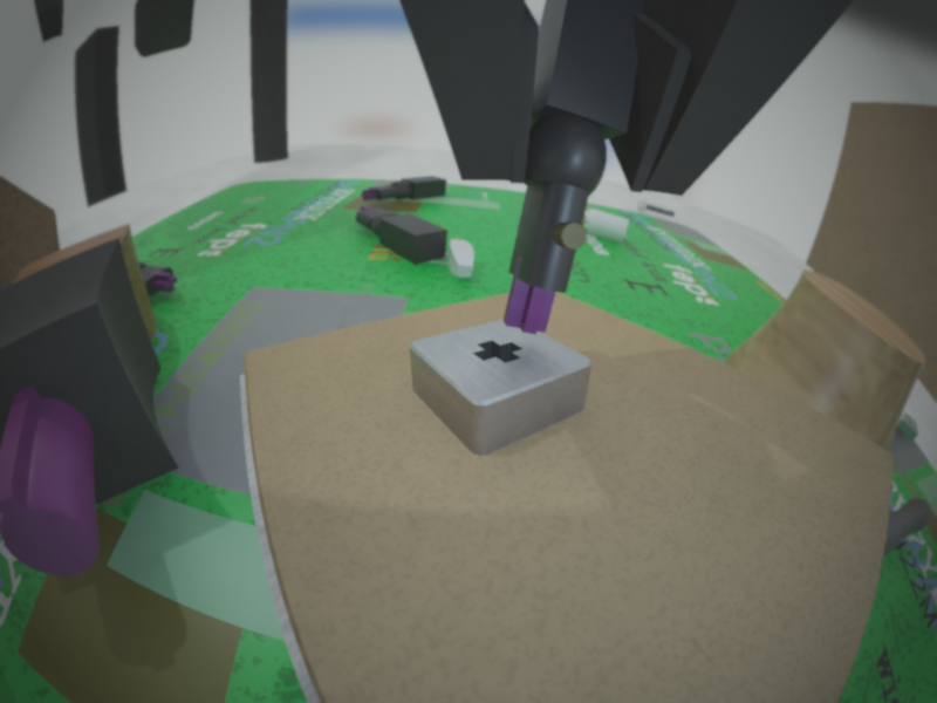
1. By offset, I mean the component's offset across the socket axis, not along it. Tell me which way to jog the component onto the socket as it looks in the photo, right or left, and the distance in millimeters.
Left, 3.8 millimeters

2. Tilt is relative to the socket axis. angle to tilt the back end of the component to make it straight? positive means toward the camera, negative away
+8.4°

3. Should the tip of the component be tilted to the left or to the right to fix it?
The tip should be tilted to the right.

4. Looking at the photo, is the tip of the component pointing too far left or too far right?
It's pointing too far left.

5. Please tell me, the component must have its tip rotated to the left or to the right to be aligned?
To the right.

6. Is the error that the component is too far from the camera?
Yes
